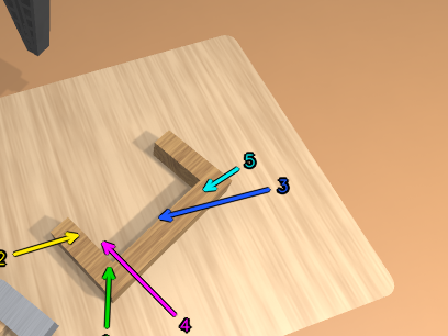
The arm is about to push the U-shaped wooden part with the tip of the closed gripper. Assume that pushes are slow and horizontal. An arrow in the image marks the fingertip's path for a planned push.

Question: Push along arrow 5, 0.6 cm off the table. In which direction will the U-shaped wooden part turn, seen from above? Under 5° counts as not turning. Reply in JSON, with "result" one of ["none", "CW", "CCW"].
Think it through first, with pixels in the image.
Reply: The push goes from [237, 168] to [205, 189].
In the image, it goes mostly left.
The center of mass is at [152, 219].
The push's line passes through the center of mass.
Pushing left, through the center of mass, slides it with almost no turn.
Answer: {"result": "none"}
